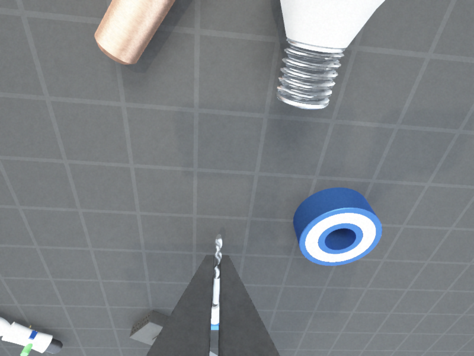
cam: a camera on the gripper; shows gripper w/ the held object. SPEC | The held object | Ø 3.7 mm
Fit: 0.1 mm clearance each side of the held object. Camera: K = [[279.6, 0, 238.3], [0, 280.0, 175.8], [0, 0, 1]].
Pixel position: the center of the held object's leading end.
(215, 301)
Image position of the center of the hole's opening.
(214, 303)
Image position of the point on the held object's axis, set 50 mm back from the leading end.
(218, 236)
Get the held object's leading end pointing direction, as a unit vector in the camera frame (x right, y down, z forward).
[-0.07, 0.83, 0.55]
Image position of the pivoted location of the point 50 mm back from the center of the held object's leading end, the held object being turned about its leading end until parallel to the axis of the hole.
(214, 237)
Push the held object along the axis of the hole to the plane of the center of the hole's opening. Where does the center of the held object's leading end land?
(216, 304)
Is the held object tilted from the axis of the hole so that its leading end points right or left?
Left
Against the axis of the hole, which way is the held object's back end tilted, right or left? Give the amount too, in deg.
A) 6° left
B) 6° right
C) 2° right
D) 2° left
C
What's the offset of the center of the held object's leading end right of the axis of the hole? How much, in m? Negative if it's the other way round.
+0.001
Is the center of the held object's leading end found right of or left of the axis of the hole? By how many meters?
Right, 0.001 m
